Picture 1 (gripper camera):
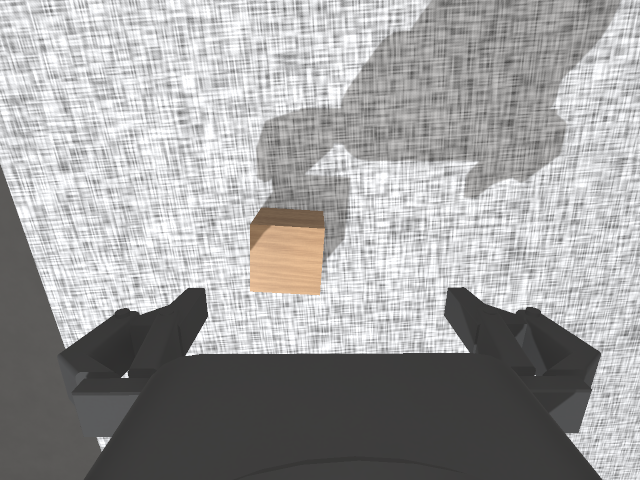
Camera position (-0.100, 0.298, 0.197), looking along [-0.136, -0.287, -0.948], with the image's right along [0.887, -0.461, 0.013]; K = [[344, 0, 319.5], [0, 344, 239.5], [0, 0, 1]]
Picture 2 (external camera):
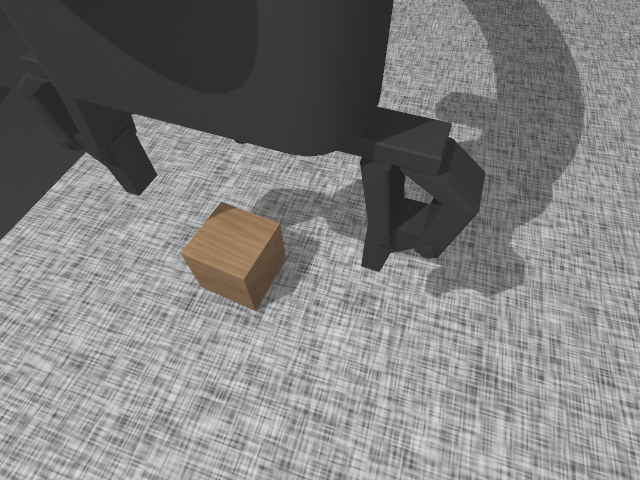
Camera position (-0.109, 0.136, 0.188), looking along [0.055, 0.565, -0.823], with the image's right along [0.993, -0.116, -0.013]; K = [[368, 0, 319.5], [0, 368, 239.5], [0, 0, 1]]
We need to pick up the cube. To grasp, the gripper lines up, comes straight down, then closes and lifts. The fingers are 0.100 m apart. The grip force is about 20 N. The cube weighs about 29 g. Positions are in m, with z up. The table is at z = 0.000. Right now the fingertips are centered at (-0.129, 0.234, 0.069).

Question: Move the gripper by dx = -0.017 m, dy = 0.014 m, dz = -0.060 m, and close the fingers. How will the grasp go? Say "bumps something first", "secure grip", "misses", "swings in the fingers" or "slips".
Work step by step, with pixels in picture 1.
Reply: Open fingertips: (199, 244) and (372, 243)
Their height above the table: 0.009 m
Way in: clear.
The fingers overlap it by 0.027 m from their tips.
Width at the pads: 0.036 m
Once gripped, the pads press on it head-on.
Weight: about 29 g
Center of mass: (289, 248), 0.001 m horizontally from the middle of where it's gripped
The pads can hold that.
Answer: secure grip

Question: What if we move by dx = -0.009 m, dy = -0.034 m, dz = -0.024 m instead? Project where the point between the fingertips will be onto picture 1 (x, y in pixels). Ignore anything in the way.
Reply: (340, 337)

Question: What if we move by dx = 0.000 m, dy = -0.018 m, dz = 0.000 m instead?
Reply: (345, 335)

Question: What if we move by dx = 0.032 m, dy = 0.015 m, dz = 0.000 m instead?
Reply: (381, 238)

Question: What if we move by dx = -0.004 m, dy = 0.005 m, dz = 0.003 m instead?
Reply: (311, 300)

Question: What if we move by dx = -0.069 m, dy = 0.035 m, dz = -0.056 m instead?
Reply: (189, 256)

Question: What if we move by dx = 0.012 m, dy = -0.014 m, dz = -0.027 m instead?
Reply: (359, 288)

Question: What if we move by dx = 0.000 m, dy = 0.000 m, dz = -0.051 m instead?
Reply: (323, 257)

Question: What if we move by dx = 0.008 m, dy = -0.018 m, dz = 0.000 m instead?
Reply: (361, 327)
